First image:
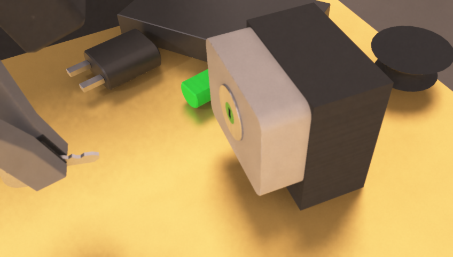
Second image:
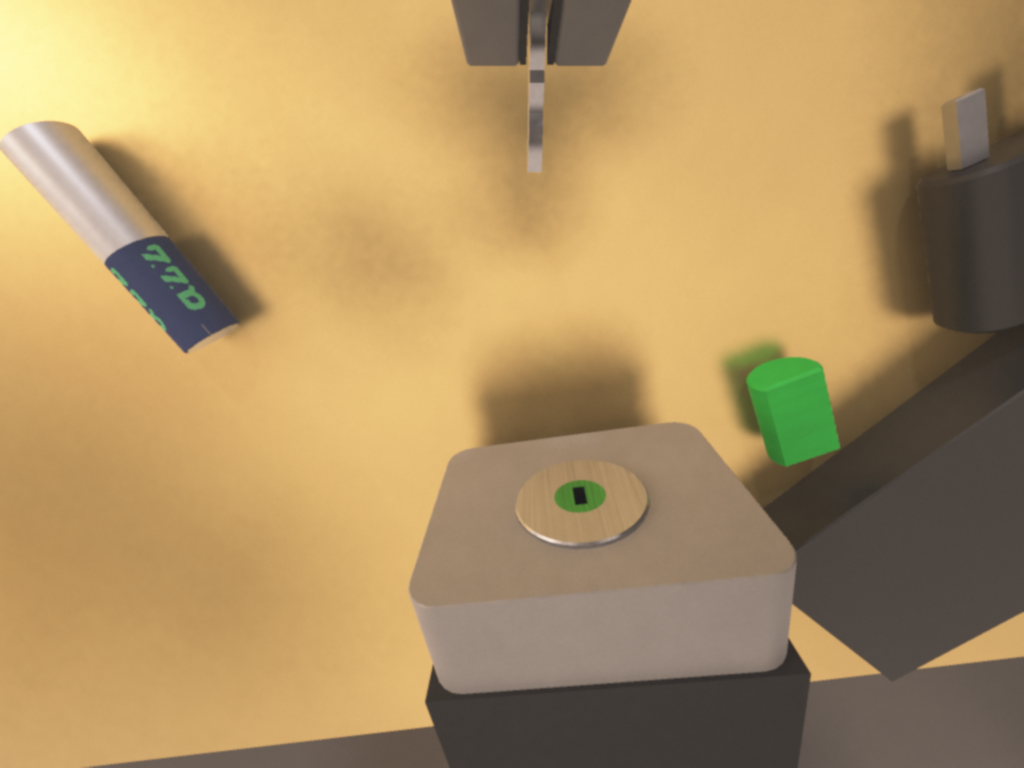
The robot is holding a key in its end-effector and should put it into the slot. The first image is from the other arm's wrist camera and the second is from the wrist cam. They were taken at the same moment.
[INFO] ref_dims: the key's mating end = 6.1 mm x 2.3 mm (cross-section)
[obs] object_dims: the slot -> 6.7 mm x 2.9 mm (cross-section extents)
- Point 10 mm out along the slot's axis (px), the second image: (575, 459)
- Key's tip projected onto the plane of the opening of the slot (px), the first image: (230, 114)
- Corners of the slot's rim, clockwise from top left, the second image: (572, 487), (584, 486), (587, 503), (575, 505)
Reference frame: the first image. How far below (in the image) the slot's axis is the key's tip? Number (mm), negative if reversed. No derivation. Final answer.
+1.0
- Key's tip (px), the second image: (534, 172)
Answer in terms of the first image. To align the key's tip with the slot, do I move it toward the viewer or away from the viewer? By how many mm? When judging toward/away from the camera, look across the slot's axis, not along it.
Toward, 0.3 mm
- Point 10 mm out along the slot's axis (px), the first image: (211, 118)
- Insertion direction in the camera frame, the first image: [0.93, -0.29, 0.23]
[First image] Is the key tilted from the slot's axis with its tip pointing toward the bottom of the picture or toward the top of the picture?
Down
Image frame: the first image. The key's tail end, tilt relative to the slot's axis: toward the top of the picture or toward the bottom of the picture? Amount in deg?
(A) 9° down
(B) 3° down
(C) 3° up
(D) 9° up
D
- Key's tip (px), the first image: (99, 155)
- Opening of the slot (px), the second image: (579, 495)
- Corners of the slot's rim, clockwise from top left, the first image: (228, 106), (230, 110), (230, 119), (228, 115)
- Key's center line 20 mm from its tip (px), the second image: (537, 29)
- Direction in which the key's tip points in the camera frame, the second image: [0.00, 0.91, 0.42]
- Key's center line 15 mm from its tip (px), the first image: (68, 159)
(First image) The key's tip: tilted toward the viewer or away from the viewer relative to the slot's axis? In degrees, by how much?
Toward, 5°
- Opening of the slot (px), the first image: (229, 113)
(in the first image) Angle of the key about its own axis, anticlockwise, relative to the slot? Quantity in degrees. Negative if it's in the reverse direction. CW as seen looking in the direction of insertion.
+2
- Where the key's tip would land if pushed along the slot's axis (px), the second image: (577, 493)
